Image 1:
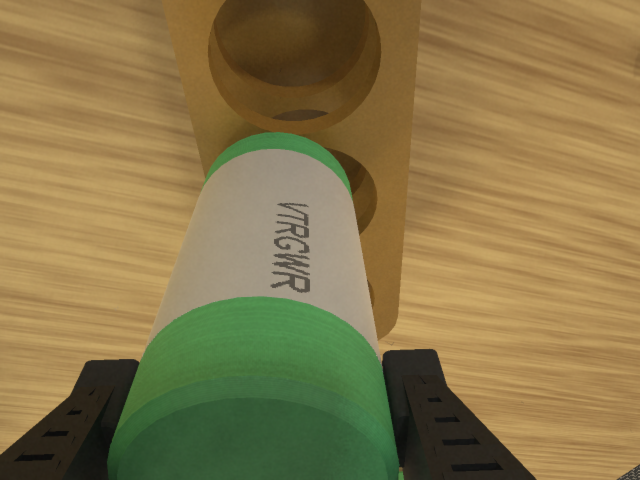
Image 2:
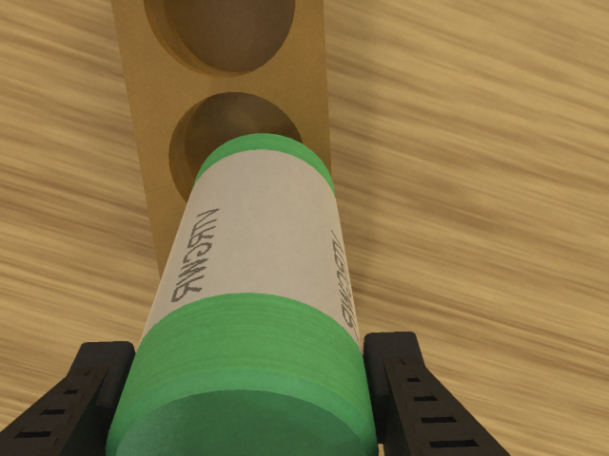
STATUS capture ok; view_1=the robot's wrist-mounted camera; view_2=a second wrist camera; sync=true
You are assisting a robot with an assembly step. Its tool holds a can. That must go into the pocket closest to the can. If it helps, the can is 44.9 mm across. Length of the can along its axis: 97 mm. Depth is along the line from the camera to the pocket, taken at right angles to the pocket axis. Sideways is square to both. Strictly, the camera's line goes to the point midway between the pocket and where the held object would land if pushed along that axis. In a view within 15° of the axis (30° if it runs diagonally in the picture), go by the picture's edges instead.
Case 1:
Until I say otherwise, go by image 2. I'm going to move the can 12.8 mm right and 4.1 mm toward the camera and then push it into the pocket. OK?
Not yet. That move goes the wrong way. Swing the can's rear end 8° left and 9° toward the camera, pivoting on its leading end. Move the can 12.8 mm left and 4.1 mm toward the camera. Then guide it straight in.
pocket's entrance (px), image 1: (308, 205)
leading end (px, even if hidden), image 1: (278, 200)
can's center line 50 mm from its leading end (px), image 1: (269, 301)
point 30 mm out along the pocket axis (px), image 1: (314, 271)
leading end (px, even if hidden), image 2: (265, 196)
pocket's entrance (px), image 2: (237, 162)
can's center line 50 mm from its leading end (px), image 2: (257, 294)
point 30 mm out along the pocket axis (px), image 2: (221, 186)
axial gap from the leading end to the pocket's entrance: 8.1 mm
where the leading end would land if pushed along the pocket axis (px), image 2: (267, 189)
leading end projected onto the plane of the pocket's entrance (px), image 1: (277, 184)

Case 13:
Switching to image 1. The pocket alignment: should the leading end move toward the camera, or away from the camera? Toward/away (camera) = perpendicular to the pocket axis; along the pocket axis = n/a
away

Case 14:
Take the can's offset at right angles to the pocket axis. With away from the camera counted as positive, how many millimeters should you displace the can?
9.6 mm
